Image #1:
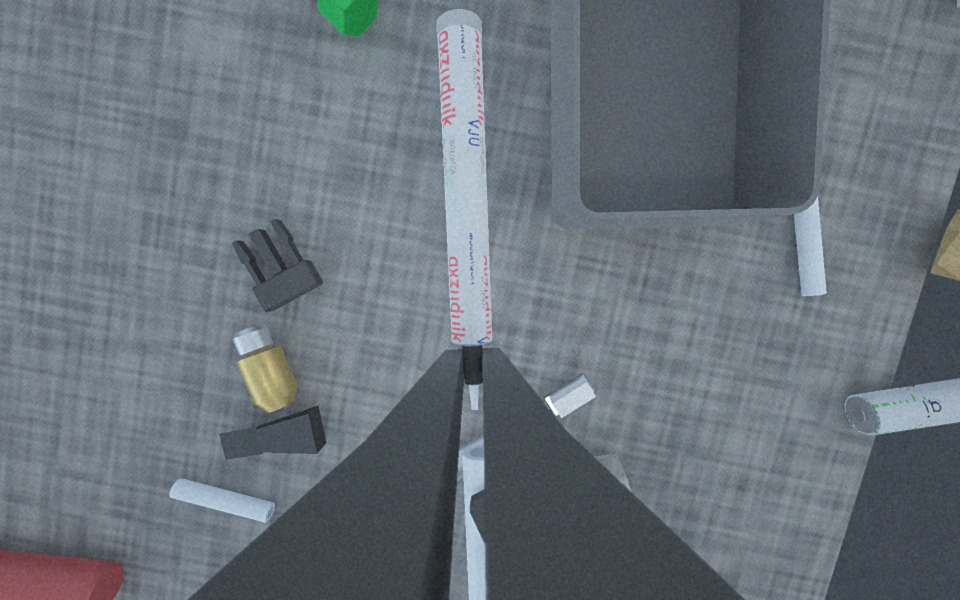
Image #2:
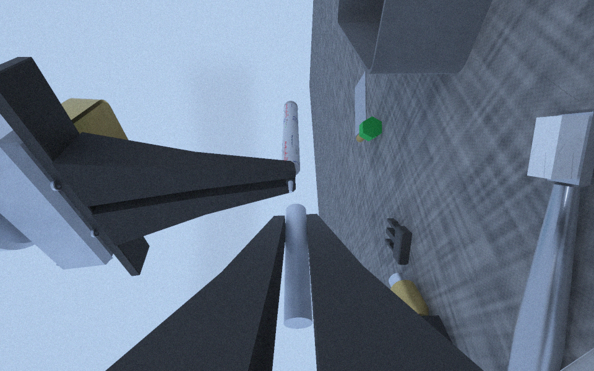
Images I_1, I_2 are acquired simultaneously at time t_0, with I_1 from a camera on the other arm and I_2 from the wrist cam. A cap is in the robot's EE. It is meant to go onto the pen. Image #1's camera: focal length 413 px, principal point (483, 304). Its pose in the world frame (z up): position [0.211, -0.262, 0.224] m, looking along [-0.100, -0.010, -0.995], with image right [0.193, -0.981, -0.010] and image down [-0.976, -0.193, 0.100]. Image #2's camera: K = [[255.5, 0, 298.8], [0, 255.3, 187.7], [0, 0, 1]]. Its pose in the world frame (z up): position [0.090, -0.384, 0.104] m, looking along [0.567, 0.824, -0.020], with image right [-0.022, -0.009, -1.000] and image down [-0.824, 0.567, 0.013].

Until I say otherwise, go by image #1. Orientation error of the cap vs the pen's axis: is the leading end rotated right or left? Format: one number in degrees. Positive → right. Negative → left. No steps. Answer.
0.0
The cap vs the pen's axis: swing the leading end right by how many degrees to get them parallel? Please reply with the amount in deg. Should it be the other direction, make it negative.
0.0
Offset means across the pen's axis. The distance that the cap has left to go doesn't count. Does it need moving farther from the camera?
No.
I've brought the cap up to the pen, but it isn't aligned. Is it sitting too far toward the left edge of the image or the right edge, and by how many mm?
The right edge, 0.8 mm
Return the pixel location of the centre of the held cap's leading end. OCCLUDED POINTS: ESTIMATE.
(479, 452)
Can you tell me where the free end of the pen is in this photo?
(474, 409)
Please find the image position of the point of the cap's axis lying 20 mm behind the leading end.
(481, 514)
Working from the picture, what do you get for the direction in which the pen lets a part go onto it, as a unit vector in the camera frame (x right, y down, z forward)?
[-0.04, -0.99, -0.10]
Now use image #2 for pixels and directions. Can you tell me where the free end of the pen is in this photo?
(290, 191)
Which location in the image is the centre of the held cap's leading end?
(295, 210)
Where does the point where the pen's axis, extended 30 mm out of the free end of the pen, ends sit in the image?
(290, 235)
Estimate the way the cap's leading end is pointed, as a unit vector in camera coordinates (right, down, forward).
[-0.02, -0.67, 0.74]
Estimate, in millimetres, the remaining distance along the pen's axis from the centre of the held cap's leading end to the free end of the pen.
14.5 mm
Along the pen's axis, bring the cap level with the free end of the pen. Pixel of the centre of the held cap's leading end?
(295, 190)
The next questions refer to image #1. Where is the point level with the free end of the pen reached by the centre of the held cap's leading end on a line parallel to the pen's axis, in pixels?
(477, 405)
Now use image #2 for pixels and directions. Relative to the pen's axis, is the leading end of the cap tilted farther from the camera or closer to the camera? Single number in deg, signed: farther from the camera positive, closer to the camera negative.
0.0
